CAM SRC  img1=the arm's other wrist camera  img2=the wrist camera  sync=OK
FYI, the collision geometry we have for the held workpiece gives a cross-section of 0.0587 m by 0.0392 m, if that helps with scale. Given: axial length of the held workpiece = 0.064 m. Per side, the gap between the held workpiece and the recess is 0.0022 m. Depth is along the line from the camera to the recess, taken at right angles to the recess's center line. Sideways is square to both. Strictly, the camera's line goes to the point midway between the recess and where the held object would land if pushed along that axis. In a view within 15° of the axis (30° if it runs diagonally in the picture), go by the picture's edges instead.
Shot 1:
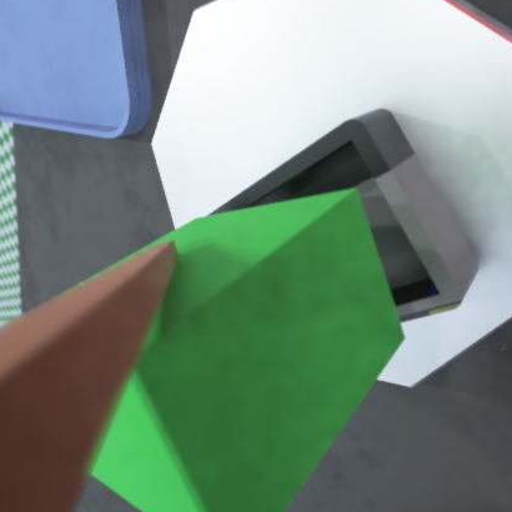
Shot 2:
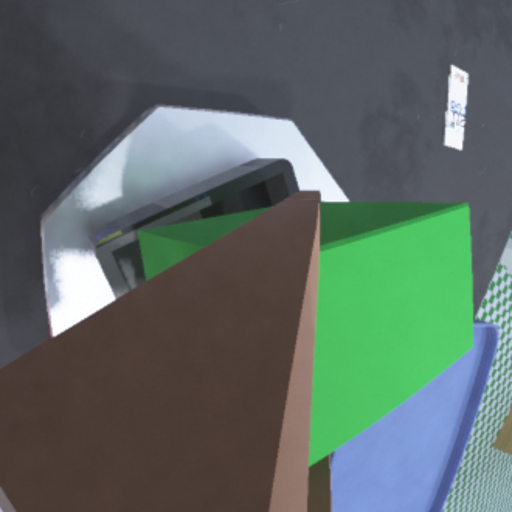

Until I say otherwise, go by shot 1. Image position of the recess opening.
(302,258)

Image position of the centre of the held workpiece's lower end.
(287,268)

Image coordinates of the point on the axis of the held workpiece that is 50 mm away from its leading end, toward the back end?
(151,381)

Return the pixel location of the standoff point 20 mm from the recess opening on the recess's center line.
(264,287)

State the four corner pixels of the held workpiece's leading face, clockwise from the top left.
(200,218), (356,190), (402,333), (242,320)

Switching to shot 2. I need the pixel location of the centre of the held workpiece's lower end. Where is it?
(236,276)

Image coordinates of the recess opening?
(225,269)

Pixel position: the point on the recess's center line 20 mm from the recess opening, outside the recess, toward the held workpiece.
(254,285)

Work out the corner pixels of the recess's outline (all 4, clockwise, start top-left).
(111,251), (282,172), (316,280), (171,369)

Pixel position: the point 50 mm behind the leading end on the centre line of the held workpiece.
(352,308)

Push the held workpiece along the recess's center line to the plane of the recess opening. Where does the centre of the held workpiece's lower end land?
(226,270)

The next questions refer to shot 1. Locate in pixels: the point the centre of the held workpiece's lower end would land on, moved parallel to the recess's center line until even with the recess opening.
(302,257)

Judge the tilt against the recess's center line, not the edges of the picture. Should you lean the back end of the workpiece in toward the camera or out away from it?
toward

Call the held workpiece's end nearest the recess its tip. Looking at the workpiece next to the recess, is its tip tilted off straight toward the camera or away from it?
Its tip is tilted off toward the camera.

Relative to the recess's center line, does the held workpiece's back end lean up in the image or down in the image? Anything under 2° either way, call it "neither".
neither

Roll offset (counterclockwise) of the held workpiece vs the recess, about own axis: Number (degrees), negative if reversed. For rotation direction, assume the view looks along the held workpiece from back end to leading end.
-15

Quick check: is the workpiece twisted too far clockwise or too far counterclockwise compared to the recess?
clockwise

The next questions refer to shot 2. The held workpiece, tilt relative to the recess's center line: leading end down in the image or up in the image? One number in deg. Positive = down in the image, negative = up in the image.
6

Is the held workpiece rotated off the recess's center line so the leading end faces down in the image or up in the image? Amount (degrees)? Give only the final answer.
down, 6°
